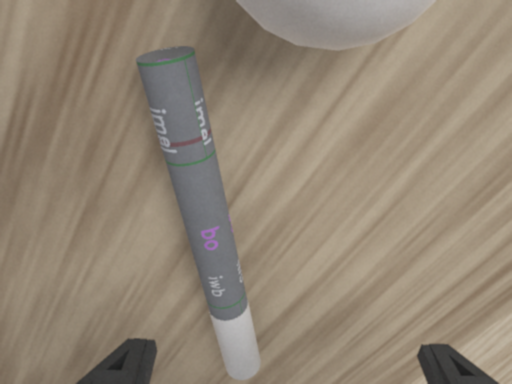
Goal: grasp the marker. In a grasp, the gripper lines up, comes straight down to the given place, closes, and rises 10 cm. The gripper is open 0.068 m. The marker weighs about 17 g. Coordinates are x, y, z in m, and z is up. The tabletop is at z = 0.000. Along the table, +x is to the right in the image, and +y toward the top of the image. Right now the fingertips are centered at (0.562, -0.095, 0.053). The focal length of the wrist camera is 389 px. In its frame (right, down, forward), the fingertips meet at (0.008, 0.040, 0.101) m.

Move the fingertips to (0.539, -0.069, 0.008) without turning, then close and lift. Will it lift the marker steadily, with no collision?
Yes.

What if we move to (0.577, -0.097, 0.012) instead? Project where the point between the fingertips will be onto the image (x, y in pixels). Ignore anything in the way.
(322, 248)

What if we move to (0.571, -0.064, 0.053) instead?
(337, 260)

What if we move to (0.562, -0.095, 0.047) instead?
(286, 324)

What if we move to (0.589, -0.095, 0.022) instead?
(364, 263)
